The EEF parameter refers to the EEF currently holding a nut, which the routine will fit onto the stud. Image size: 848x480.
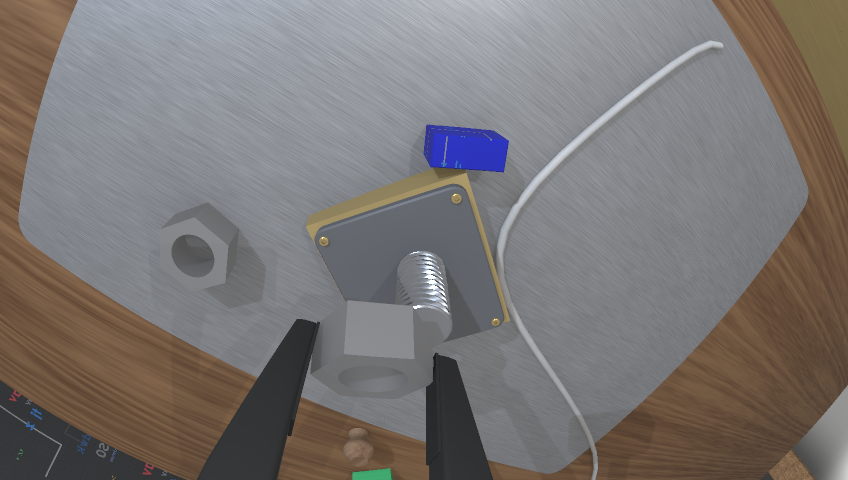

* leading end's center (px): (374, 329)
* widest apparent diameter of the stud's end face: 54 px
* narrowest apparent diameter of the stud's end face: 40 px
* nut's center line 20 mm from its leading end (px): (373, 378)
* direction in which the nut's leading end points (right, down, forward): [-0.04, -0.75, 0.66]
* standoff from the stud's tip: 8.7 mm
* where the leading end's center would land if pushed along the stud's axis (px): (375, 315)
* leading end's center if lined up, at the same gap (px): (423, 343)
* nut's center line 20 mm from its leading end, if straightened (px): (370, 367)

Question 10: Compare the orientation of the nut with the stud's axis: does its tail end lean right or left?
right

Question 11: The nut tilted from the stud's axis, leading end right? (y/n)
no

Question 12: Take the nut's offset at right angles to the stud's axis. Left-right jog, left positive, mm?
-19.1 mm

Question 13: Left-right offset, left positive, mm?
19.1 mm

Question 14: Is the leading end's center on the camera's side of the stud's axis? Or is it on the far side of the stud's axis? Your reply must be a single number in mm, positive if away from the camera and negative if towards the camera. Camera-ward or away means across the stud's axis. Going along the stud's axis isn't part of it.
-5.8

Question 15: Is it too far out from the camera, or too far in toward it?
Too far in toward the camera, 5.8 mm.

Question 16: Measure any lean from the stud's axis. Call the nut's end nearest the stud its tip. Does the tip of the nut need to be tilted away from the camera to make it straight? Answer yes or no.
yes

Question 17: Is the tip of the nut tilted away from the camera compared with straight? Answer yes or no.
no
